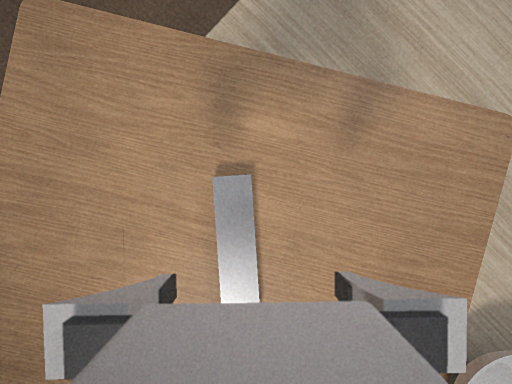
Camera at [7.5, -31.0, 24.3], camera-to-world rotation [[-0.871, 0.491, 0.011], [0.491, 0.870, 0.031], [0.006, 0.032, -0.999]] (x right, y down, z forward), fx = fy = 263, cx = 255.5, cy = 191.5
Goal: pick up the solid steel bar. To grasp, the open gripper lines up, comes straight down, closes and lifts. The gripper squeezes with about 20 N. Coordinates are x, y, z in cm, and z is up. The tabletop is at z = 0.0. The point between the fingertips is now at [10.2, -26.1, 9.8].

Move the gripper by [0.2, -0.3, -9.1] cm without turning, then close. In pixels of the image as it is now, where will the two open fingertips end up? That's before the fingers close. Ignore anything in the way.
[203, 245] and [300, 243]

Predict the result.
It's held firmly, and lifts cleanly.
